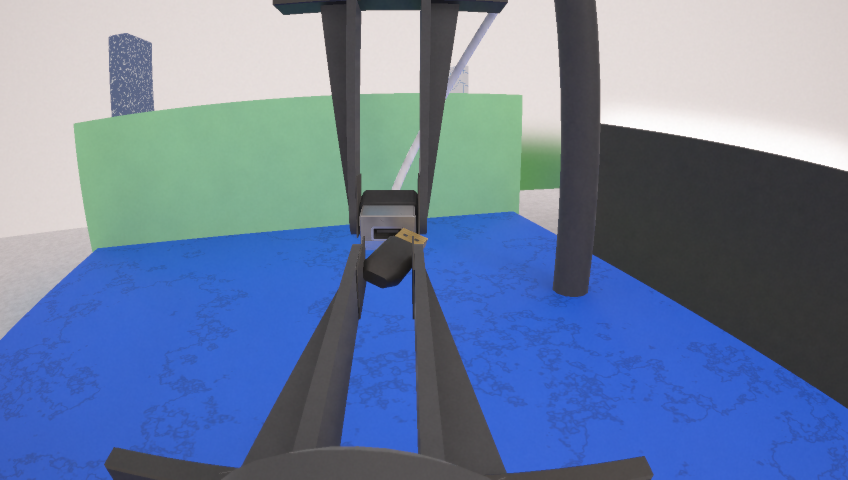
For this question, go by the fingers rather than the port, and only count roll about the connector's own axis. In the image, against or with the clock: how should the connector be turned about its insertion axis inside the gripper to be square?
against the clock

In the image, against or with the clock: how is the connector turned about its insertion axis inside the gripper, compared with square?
with the clock

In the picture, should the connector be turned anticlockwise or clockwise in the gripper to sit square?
anticlockwise

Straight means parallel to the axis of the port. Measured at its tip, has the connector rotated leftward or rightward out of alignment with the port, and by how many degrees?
Rightward, 21°

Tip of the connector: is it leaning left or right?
Right.

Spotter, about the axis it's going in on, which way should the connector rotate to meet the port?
Counterclockwise

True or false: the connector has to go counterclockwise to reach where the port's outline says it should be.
True.

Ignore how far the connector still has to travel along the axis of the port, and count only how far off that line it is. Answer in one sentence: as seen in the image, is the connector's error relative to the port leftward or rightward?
Its error is rightward.
